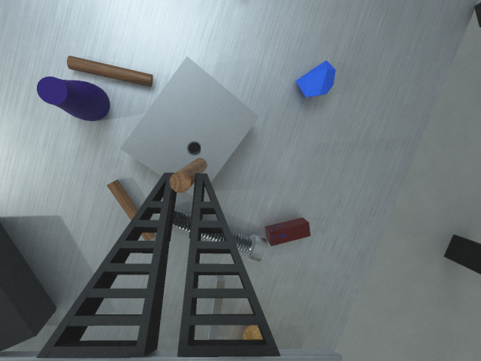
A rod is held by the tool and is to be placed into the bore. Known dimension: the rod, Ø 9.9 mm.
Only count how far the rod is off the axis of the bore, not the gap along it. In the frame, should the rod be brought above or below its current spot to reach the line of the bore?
Above
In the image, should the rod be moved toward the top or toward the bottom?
Top
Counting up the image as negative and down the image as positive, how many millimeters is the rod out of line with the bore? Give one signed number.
+10 mm
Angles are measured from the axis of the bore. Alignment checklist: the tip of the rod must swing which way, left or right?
left
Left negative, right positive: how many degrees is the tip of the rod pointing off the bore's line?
11°
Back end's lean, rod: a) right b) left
b
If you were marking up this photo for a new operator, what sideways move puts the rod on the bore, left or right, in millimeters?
Left, 3 mm
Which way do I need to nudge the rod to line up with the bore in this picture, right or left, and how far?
Left, 3 mm
